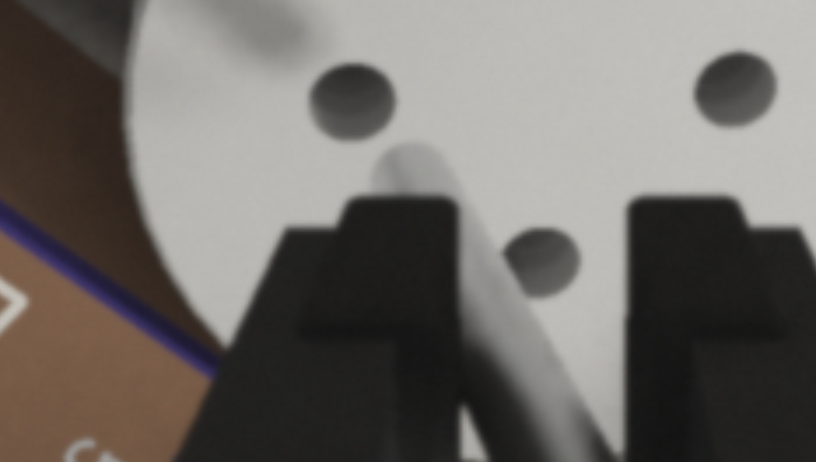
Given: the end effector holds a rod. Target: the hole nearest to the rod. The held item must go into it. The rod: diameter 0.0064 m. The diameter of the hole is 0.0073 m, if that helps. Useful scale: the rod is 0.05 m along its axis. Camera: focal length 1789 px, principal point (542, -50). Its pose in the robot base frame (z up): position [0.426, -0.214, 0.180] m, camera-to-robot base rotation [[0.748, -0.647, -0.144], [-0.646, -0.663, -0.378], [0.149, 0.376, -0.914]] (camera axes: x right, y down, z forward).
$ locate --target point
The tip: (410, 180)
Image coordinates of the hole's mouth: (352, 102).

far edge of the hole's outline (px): (357, 141)
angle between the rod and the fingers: 16°
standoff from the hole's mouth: 12.1 mm
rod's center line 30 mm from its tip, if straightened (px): (450, 422)
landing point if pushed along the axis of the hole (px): (399, 108)
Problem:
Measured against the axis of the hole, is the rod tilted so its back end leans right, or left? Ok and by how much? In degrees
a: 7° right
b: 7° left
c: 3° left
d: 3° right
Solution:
a
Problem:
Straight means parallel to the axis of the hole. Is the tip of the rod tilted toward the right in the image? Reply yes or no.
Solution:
no
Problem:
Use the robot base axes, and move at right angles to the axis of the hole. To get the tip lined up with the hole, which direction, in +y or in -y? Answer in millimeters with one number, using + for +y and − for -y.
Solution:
3.1
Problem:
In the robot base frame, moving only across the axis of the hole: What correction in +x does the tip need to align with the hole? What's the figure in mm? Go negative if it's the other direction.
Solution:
-2.4
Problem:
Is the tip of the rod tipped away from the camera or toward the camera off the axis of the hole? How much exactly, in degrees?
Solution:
away, 7°
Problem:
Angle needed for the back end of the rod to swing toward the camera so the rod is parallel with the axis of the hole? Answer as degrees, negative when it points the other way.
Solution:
-7
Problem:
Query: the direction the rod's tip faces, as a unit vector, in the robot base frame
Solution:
[-0.16, -0.02, -0.99]
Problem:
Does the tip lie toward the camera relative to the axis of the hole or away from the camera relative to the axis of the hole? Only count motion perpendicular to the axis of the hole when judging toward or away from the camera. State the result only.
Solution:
away
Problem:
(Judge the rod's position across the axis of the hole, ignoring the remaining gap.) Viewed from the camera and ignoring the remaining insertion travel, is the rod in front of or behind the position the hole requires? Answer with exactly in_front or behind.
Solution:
behind
